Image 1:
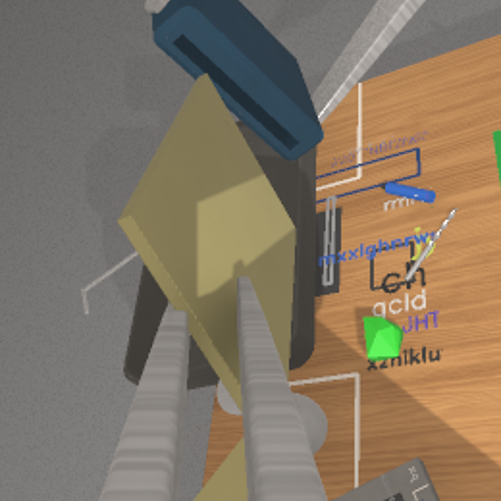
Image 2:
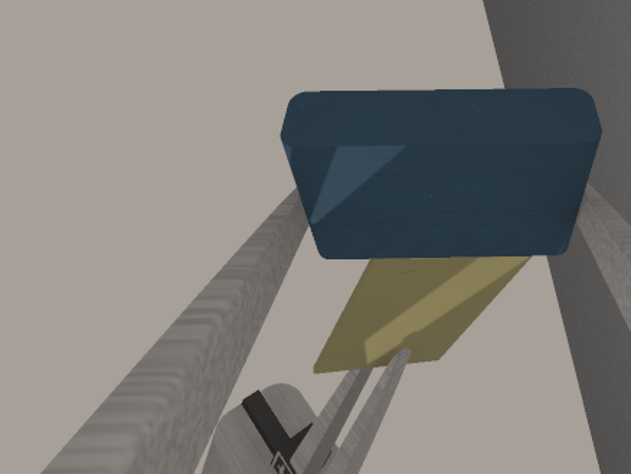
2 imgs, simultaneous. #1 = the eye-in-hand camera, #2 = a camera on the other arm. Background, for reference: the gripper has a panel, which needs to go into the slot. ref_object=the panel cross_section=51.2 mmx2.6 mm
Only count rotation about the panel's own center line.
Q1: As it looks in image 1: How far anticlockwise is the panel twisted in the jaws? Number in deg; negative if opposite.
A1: 30
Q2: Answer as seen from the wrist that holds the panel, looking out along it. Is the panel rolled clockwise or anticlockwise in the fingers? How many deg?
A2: 30° anticlockwise
